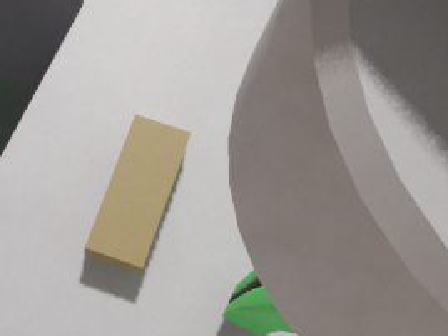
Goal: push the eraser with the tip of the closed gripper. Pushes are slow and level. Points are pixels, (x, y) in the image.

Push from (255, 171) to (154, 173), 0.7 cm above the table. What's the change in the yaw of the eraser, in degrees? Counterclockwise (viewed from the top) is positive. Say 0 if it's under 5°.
22
